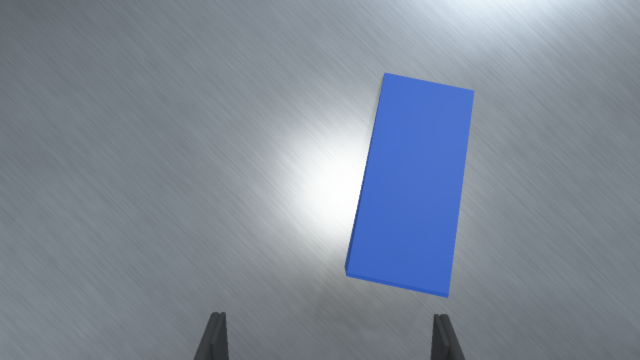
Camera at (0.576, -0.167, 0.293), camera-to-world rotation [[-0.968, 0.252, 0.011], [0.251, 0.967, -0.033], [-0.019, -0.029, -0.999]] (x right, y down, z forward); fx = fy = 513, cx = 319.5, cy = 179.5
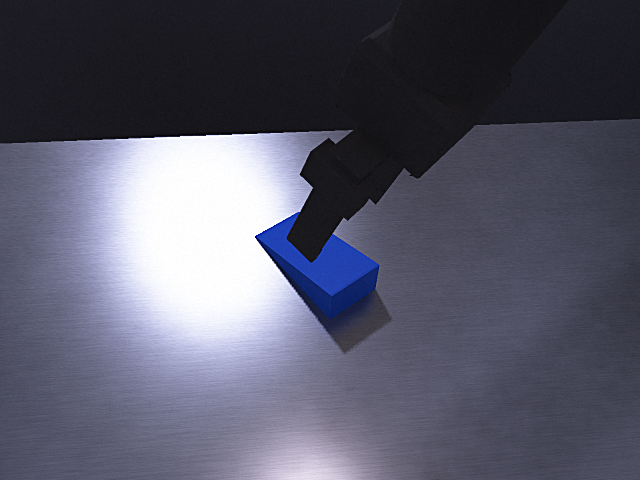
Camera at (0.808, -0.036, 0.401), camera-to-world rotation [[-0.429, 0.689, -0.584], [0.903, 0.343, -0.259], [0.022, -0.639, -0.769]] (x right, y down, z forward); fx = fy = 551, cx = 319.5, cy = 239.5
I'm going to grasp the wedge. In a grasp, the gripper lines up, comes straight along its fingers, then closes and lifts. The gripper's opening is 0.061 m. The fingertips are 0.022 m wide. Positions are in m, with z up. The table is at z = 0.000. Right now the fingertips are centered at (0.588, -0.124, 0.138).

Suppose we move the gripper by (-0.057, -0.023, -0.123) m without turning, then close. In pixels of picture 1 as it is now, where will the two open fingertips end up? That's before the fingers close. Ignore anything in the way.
(363, 209) and (476, 210)

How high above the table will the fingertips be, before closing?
0.014 m

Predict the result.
A finger hits the wedge on the way in.
